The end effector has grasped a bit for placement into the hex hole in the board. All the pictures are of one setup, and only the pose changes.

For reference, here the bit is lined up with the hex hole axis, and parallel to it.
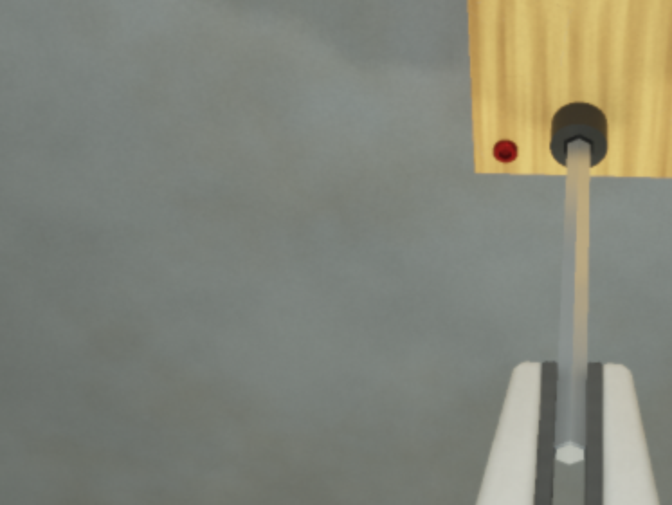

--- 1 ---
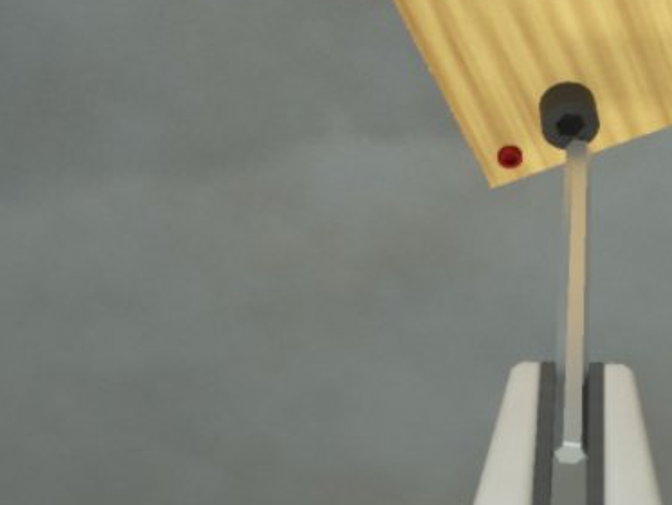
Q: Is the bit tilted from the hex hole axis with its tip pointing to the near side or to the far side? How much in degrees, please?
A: 0.9 deg to the near side
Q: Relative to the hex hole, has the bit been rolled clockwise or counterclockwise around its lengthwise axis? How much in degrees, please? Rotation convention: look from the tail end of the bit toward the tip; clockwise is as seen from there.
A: 1.0 deg counterclockwise
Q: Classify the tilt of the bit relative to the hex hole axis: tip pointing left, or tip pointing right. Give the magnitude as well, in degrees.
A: 7.0 deg right
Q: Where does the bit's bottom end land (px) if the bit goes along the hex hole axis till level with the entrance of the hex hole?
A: [578, 145]
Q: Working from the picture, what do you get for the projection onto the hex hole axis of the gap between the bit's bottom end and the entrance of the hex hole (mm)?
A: 0.7

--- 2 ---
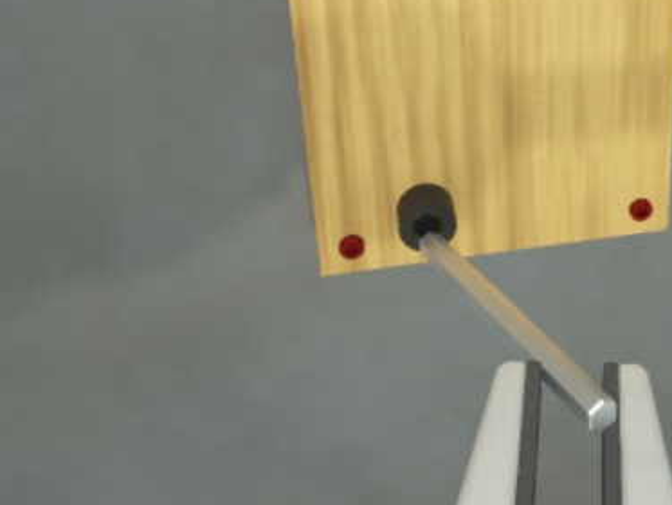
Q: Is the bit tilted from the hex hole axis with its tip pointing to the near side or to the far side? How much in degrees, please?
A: 9.8 deg to the far side
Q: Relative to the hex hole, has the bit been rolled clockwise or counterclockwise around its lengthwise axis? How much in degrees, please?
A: 0.0 deg
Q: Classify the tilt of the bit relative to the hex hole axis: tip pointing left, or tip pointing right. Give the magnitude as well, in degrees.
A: 17.4 deg left
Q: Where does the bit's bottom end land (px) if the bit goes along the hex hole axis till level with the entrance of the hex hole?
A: [428, 237]
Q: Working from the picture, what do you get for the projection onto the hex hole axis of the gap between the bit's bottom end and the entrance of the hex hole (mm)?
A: 1.8

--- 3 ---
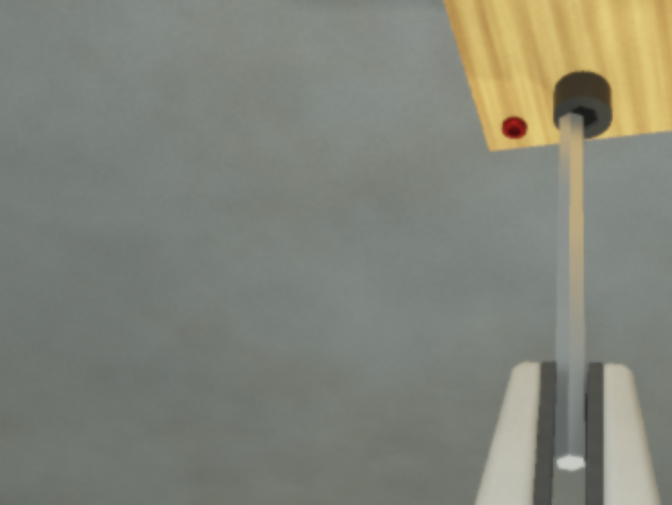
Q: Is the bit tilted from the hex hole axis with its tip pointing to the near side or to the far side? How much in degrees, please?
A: 0.8 deg to the near side
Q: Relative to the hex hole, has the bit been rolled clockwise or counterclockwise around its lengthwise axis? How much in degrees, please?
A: 1.7 deg clockwise
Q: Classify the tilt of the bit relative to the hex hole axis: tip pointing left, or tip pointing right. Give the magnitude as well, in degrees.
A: 0.1 deg left
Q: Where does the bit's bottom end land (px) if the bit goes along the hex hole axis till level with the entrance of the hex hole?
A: [571, 119]
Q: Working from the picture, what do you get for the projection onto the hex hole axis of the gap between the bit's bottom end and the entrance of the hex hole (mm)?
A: 0.2

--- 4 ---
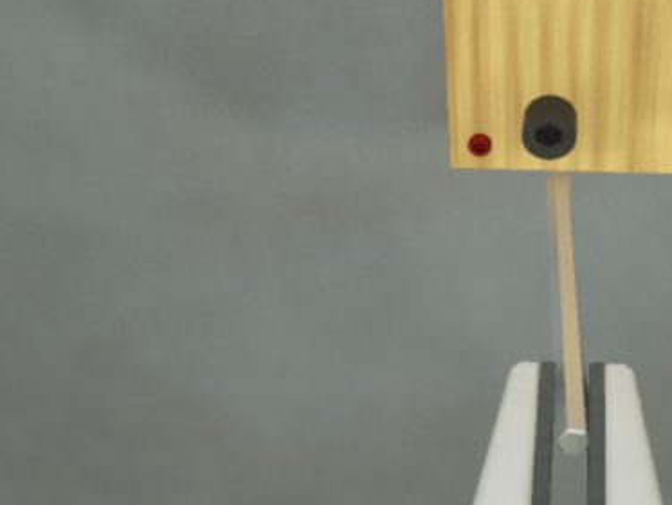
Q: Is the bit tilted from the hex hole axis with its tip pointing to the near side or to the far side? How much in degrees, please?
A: 3.6 deg to the far side
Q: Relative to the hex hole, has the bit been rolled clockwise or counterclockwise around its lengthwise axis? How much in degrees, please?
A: 20.3 deg counterclockwise
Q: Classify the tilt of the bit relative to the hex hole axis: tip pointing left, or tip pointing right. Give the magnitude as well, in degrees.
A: 3.6 deg left
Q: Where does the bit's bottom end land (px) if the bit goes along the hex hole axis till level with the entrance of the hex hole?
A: [560, 155]
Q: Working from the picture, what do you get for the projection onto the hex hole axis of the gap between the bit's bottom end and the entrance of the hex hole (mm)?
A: 7.0

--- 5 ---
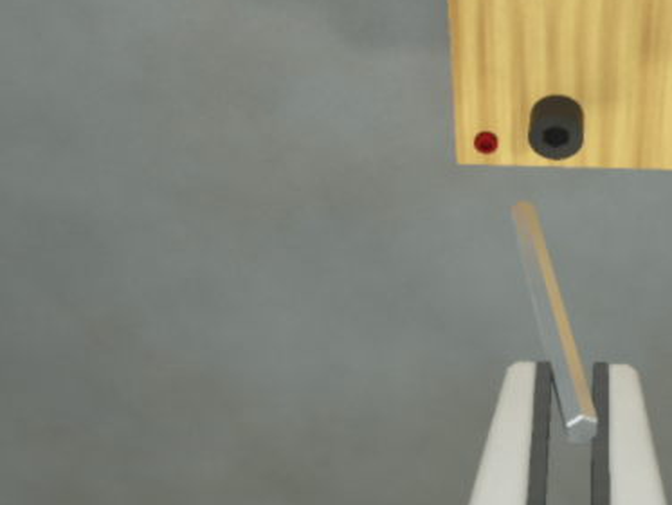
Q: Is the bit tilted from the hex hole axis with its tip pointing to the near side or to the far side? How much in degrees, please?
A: 15.9 deg to the far side
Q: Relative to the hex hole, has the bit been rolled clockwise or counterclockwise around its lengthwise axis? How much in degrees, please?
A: 0.0 deg
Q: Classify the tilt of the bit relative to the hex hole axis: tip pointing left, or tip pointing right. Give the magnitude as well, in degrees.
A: 10.0 deg left
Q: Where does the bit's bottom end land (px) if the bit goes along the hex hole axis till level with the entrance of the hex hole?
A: [525, 180]
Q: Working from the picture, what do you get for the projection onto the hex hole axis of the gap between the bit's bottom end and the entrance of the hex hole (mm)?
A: 7.8

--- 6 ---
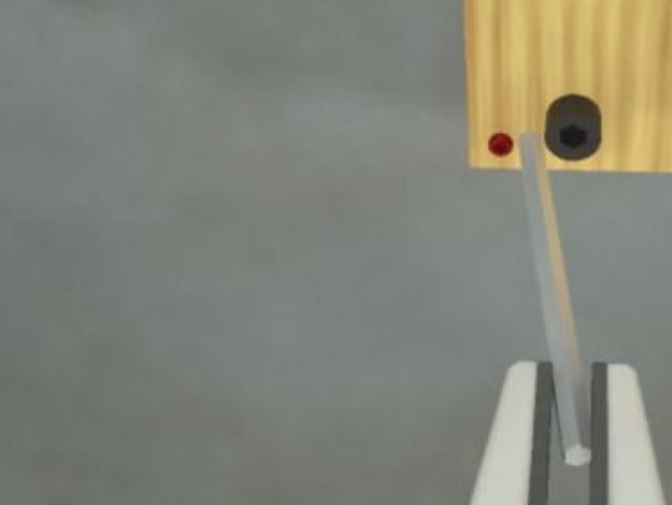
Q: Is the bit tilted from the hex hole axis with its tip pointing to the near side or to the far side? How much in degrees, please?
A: 5.5 deg to the near side
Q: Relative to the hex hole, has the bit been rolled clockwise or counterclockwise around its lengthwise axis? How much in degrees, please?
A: 3.0 deg clockwise
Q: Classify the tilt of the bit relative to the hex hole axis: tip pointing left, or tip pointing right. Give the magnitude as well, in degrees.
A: 9.7 deg left
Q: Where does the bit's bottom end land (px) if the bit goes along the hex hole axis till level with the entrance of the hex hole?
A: [530, 127]
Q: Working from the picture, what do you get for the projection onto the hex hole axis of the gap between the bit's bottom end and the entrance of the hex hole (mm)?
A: 3.1

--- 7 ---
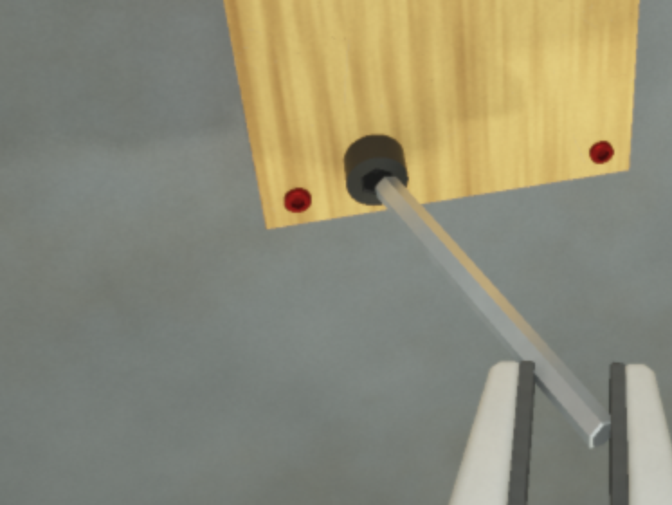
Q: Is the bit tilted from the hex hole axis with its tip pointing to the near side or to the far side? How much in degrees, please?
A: 0.3 deg to the far side
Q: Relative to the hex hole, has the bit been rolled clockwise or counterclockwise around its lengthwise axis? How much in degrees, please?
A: 4.5 deg counterclockwise
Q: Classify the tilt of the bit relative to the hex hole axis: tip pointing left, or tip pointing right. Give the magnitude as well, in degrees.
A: 21.1 deg left
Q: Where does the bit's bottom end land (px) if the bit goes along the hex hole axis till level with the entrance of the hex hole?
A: [385, 183]
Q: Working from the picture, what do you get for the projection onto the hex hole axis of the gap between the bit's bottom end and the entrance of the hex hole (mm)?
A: 0.7
